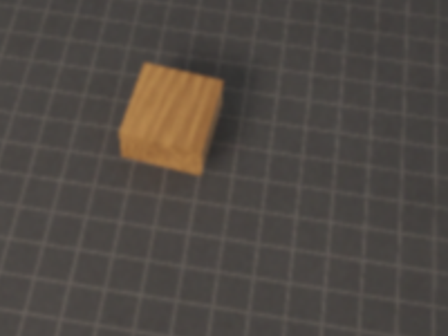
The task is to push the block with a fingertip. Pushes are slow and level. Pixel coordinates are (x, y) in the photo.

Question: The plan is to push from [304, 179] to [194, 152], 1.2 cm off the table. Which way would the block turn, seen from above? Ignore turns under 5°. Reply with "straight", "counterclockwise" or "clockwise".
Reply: clockwise
